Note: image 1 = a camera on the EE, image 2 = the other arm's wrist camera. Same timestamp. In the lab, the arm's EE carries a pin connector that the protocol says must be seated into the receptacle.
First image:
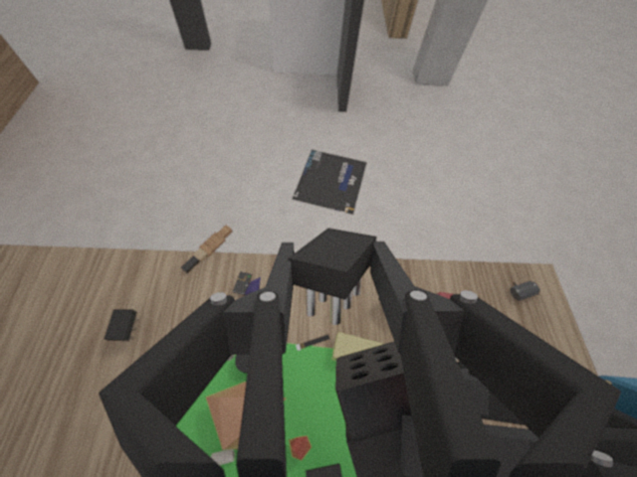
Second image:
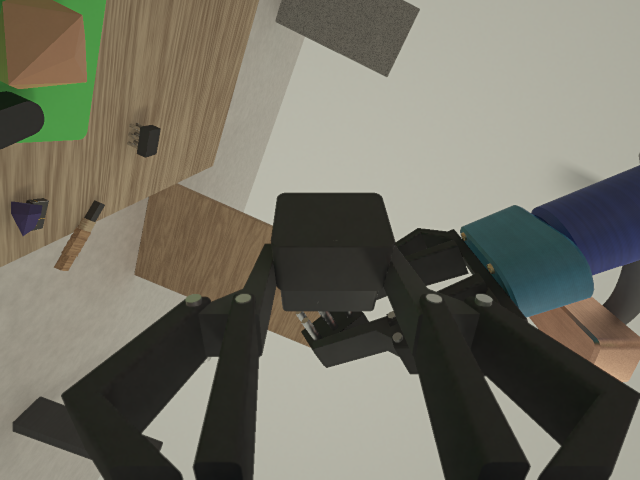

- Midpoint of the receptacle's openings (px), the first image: (370,361)
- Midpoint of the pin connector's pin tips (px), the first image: (334,302)
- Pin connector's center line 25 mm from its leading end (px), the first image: (335,254)
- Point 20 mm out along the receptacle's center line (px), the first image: (356,317)
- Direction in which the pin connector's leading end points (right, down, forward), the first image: [0.02, 0.92, 0.40]
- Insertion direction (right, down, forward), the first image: [0.29, 0.95, -0.13]
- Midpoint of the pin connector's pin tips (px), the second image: (317,303)
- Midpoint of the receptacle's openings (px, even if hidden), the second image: (327,284)
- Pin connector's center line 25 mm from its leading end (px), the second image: (337,331)
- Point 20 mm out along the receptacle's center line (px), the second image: (325,306)
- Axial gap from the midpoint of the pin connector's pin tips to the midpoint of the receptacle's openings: 0.0284 m
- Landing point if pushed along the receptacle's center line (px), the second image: (318,272)
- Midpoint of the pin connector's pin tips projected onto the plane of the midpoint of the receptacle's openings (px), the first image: (353,363)

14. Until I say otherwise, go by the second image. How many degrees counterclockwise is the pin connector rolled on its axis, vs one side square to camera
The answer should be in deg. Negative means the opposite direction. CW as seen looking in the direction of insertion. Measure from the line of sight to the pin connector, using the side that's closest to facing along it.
-4

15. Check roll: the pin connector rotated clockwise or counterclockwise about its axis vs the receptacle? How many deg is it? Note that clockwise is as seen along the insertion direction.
Clockwise, 28°

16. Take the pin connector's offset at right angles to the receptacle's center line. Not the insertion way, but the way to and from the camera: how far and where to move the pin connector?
7.5 mm closer to the camera

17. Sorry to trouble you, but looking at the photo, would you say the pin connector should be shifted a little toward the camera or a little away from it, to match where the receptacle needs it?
toward

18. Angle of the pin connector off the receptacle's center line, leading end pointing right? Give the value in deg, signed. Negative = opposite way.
-31

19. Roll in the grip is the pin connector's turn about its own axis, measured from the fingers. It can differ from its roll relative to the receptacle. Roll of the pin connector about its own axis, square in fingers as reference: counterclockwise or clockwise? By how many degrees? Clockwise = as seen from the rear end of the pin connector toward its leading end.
Clockwise, 28°

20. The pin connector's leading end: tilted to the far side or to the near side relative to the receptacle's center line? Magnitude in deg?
Far side, 17°

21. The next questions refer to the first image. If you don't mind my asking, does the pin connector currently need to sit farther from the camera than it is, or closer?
closer

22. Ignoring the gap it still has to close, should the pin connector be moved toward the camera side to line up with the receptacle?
Yes
